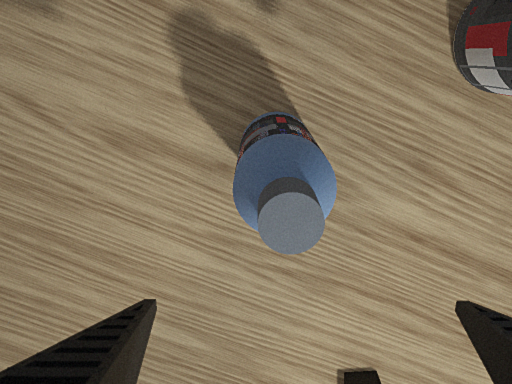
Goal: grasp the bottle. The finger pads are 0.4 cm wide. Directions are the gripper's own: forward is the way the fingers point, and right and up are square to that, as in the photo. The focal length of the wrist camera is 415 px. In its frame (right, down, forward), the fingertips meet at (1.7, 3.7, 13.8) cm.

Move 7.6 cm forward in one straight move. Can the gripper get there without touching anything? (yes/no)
yes
